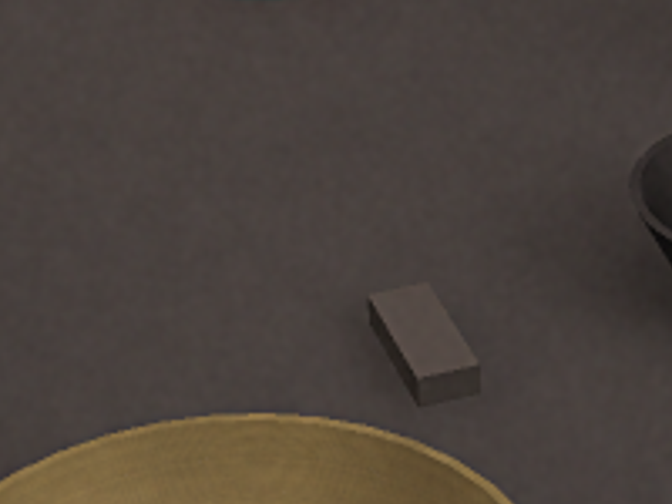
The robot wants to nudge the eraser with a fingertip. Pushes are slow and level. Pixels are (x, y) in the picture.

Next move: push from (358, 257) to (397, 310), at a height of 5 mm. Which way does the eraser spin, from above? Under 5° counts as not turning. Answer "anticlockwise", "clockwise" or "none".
none
